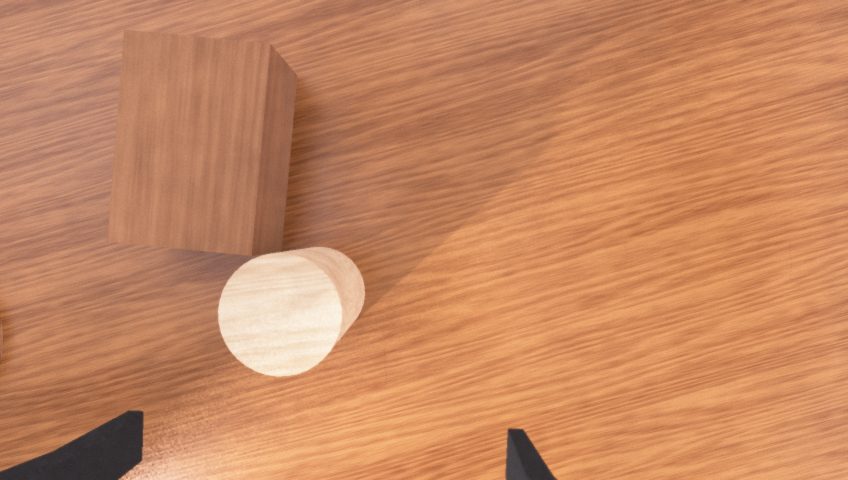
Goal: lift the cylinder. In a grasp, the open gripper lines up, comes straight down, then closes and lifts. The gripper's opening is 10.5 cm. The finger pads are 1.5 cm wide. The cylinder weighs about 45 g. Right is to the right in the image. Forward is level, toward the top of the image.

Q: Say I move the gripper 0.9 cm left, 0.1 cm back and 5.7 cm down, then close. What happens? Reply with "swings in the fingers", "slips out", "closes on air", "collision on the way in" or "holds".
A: closes on air
